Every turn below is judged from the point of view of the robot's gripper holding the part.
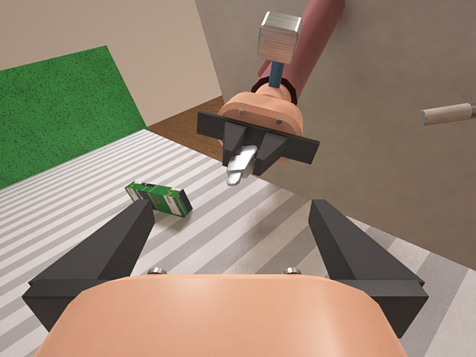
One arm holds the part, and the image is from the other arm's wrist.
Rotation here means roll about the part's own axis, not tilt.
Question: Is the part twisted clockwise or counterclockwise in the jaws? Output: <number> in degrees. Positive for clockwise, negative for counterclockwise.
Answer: 24.6
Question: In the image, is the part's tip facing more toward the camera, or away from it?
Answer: Toward
